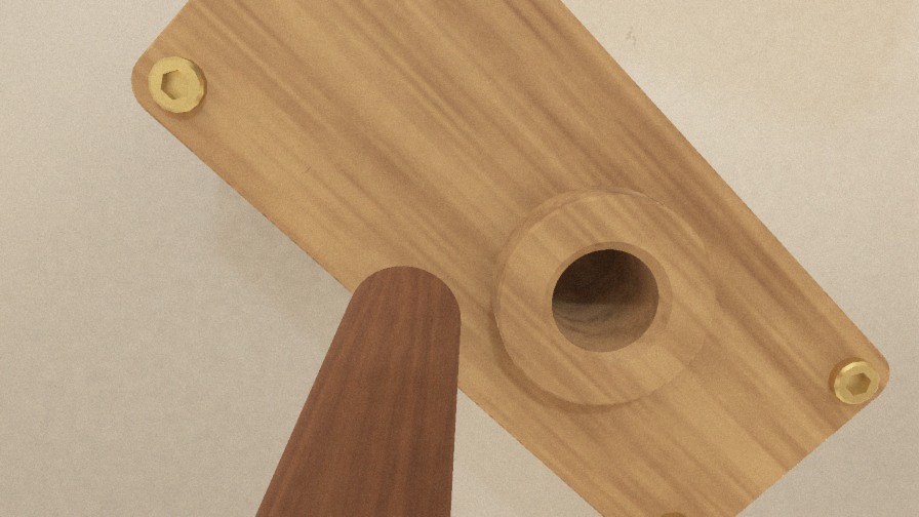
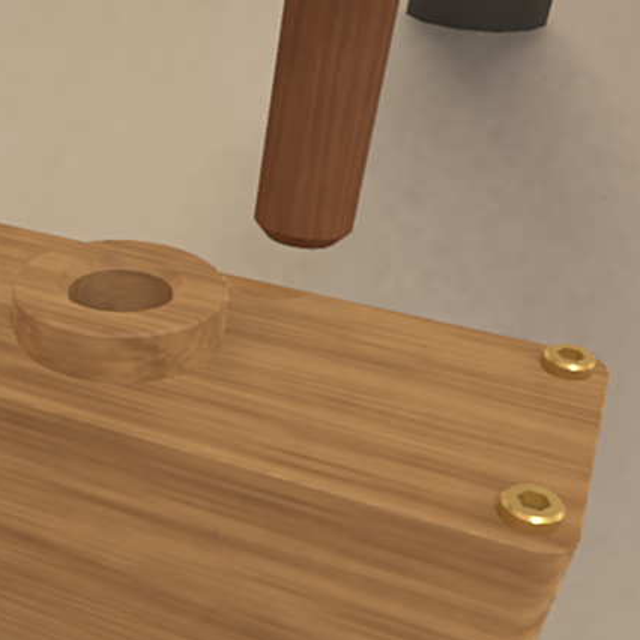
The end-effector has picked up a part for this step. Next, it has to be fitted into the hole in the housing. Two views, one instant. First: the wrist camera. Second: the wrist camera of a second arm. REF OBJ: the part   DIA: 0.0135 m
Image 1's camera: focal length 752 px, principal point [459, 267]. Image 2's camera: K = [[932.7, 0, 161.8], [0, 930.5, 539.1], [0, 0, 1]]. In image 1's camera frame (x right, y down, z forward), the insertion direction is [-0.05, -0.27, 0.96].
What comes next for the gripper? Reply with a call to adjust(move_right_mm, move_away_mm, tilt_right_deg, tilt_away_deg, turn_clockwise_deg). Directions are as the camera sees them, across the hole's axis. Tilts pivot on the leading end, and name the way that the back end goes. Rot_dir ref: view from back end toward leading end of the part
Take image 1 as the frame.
adjust(23.9, 9.3, 5, -1, 0)
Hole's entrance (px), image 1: [607, 305]
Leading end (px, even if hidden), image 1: [405, 313]
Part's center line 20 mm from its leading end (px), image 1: [386, 392]
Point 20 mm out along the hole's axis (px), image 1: [655, 368]
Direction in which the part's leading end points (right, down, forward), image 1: [0.02, -0.32, 0.95]
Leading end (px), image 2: [300, 237]
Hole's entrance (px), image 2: [120, 282]
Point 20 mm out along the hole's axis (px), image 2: [120, 123]
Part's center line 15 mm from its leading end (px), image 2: [320, 120]
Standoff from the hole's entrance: 3.5 mm
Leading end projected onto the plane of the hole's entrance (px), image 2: [297, 261]
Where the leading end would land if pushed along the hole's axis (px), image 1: [406, 304]
